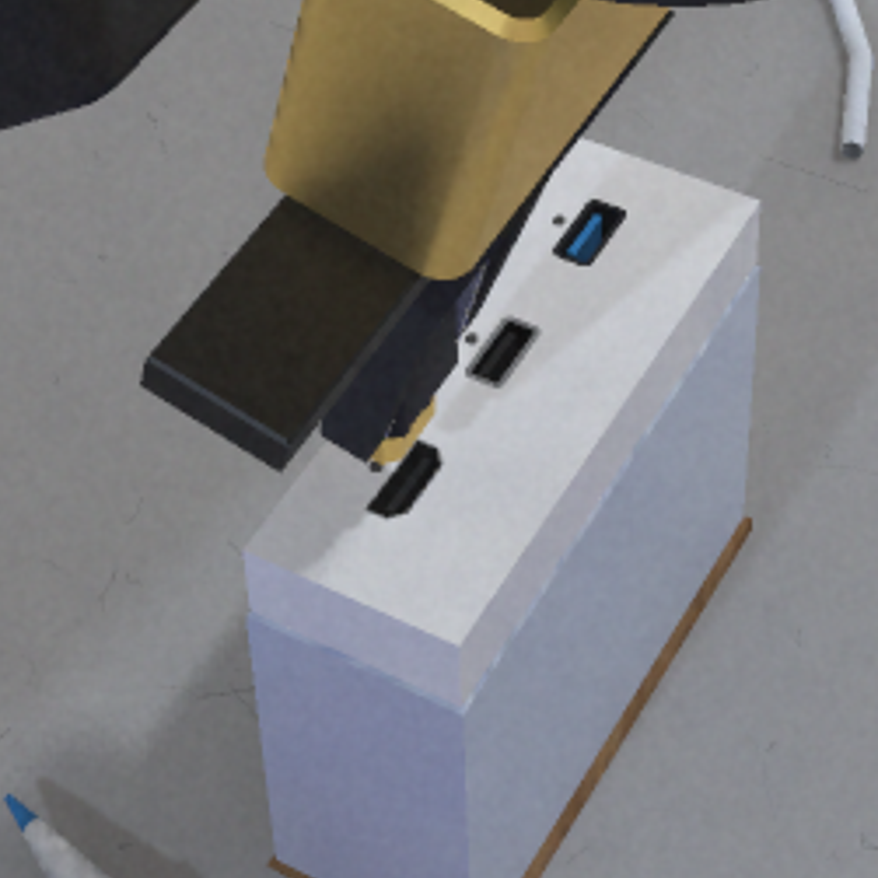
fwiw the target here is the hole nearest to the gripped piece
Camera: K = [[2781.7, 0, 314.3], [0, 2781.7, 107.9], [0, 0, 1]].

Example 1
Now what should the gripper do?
It's lined up and straight, so guide it straight in.
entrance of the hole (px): (408, 481)
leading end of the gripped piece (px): (405, 431)
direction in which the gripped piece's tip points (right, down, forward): [0.06, 0.73, 0.68]
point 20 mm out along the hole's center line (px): (403, 389)
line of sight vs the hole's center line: 40°
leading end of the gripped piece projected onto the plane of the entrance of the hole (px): (408, 481)
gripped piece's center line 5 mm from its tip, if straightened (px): (403, 408)
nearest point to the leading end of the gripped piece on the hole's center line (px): (405, 431)
